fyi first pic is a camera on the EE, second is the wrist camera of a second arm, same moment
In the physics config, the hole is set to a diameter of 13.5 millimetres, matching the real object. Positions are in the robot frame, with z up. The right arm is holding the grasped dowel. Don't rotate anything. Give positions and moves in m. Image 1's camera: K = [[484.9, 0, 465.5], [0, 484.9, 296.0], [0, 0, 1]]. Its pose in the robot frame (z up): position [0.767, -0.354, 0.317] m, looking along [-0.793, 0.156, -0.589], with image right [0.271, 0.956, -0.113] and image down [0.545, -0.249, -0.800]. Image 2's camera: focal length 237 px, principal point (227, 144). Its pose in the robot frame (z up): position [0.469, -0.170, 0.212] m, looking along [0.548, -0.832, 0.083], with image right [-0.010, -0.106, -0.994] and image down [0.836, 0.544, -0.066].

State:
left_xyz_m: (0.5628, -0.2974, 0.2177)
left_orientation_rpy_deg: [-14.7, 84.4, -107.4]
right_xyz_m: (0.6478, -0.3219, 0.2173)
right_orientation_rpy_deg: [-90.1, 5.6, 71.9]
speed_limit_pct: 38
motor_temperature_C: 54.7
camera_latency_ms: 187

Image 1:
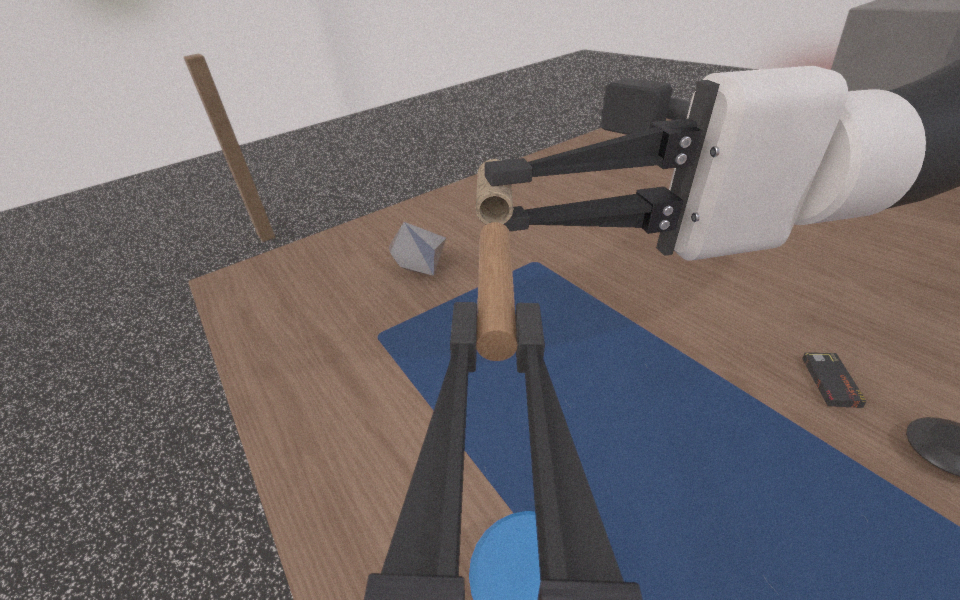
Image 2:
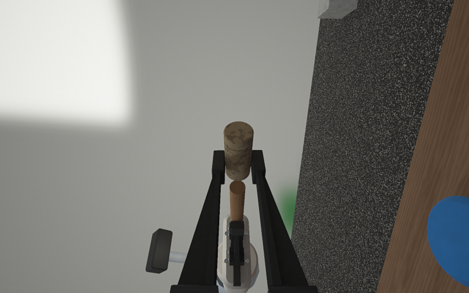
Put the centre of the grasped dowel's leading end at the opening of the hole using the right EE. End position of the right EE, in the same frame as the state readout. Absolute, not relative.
(0.6254, -0.3146, 0.2173)
